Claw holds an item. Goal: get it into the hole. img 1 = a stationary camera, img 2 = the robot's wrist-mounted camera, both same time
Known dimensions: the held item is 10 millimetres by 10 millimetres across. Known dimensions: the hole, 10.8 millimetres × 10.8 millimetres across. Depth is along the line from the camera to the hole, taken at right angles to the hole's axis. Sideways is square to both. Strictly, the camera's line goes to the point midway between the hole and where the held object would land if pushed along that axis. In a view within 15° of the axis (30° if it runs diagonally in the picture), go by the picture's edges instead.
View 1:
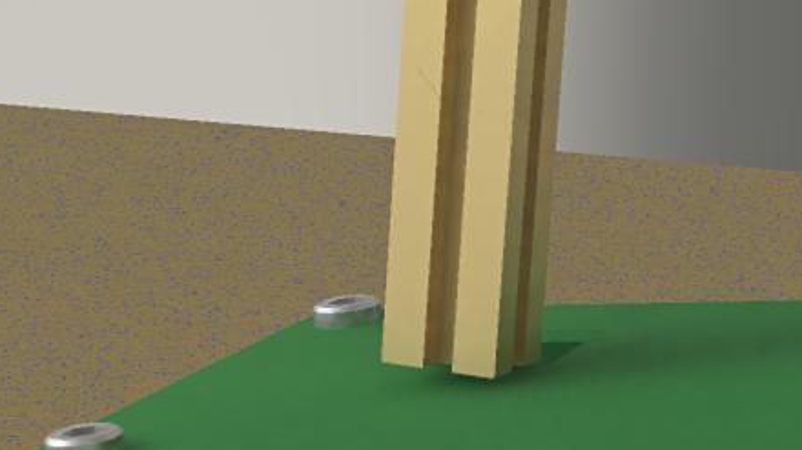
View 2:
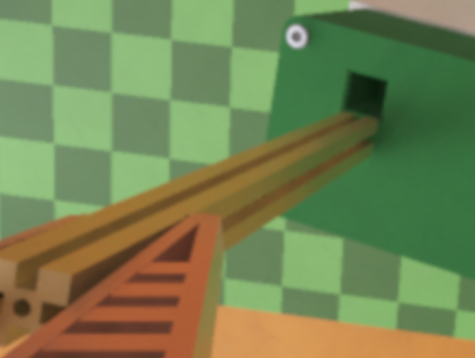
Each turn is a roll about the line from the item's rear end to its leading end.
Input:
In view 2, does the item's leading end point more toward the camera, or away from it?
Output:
away
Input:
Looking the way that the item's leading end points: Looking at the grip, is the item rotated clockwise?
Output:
yes
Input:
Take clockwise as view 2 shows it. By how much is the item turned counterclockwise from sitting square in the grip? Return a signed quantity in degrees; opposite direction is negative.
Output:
-12
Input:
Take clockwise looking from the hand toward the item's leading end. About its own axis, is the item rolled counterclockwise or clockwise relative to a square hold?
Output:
clockwise
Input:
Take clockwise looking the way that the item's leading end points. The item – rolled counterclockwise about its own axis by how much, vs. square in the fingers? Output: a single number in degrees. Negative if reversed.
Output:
-12
